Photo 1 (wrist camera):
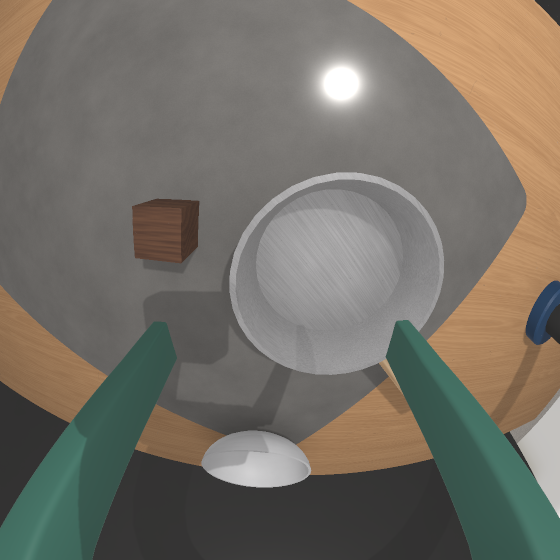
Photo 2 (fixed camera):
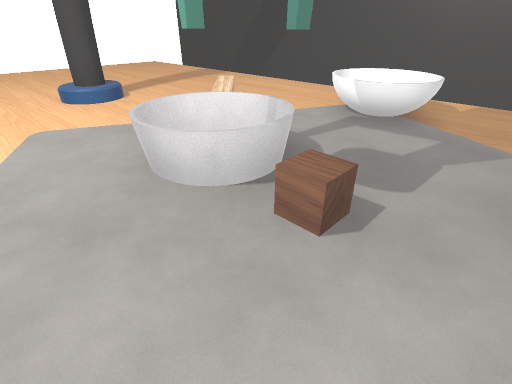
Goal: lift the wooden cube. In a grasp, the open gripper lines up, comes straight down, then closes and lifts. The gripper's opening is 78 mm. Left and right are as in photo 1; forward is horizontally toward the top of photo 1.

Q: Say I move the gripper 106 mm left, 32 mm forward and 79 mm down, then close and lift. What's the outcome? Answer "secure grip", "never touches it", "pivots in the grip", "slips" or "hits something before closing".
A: hits something before closing

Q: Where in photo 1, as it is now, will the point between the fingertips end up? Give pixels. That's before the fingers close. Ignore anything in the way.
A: (121, 219)

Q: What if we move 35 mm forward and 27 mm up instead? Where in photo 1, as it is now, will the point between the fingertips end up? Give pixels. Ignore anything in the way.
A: (282, 287)

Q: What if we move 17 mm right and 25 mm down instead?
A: (321, 306)
